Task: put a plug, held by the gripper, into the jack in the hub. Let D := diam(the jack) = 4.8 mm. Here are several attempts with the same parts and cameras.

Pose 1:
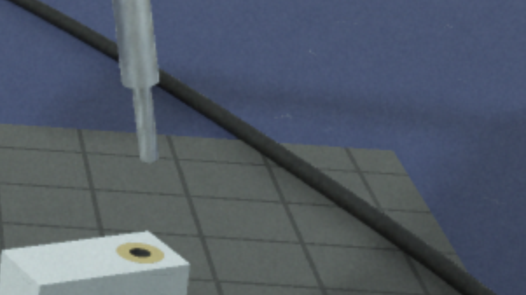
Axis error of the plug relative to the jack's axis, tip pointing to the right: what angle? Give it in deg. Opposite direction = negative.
12.0

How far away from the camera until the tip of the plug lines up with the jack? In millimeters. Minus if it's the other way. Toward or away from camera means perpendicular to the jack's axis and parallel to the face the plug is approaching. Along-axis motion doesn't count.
-1.5

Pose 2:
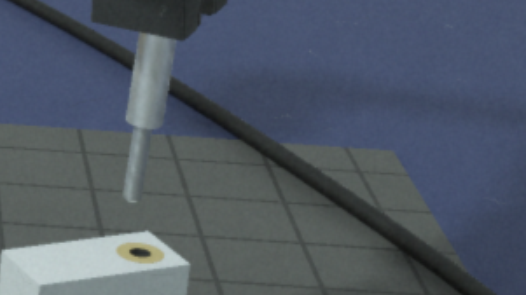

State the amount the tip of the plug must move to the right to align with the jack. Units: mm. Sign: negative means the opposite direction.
3.0

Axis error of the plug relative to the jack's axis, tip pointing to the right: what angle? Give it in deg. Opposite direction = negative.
-2.7

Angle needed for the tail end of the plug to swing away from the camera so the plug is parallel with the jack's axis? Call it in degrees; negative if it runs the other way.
0.8

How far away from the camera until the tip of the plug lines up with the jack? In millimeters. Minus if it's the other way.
-0.9

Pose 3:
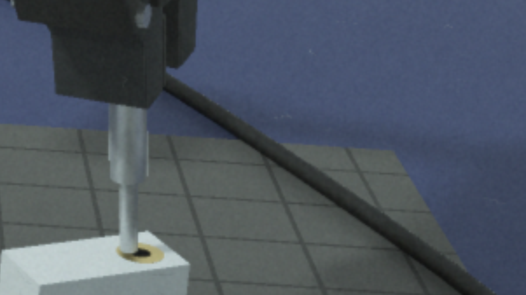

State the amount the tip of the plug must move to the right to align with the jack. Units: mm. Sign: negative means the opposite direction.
2.4

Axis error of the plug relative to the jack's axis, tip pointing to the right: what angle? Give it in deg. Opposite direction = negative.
5.6

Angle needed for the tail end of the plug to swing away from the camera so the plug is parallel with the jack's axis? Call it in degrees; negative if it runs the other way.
6.6

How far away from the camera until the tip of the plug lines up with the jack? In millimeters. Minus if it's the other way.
1.0

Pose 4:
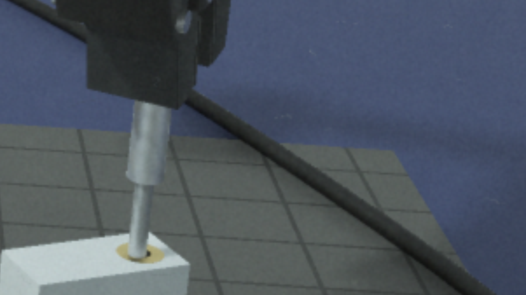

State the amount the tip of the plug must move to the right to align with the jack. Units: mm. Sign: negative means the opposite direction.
0.6

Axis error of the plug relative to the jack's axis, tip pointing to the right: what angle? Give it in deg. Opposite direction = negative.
0.0

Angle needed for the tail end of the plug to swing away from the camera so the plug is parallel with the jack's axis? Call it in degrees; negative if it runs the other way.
0.0

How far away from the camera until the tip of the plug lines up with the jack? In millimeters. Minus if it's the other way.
2.2

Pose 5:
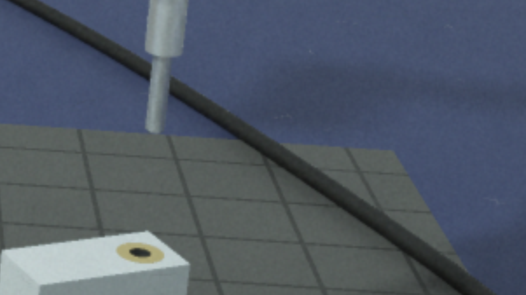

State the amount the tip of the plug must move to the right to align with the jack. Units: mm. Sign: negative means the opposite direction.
-0.2

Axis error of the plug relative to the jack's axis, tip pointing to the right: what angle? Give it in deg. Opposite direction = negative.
0.0

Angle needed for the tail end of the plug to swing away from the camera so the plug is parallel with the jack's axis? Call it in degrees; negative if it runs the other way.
0.0

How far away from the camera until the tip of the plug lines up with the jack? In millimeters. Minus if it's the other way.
0.1

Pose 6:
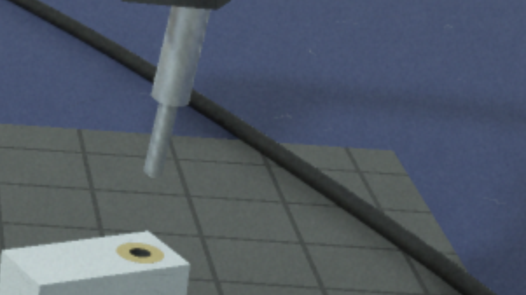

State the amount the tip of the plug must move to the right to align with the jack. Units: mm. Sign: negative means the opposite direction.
-0.8

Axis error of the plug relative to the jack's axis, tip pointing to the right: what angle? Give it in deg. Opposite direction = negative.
-6.0

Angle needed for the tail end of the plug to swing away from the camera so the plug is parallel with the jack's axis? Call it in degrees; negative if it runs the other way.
4.9

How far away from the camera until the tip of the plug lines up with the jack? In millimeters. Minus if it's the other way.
3.5

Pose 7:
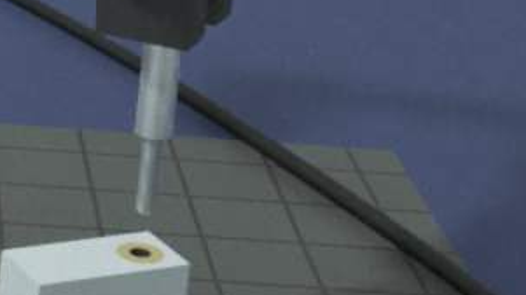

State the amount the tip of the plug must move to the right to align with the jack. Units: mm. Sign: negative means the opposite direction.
0.0

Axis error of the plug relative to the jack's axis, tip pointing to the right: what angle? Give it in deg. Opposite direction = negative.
0.0

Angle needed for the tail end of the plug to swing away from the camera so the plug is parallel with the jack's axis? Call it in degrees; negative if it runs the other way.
0.0

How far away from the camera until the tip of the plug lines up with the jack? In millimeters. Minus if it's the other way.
0.0

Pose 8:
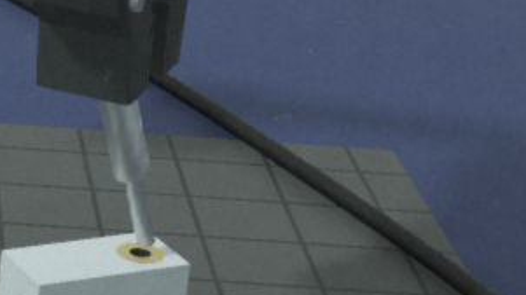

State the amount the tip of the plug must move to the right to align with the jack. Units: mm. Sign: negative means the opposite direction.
-1.1

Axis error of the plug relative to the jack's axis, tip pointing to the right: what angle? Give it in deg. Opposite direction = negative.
14.7

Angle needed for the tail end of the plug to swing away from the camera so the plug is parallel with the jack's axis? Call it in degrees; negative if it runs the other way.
10.4

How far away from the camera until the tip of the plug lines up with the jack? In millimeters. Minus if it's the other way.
0.3
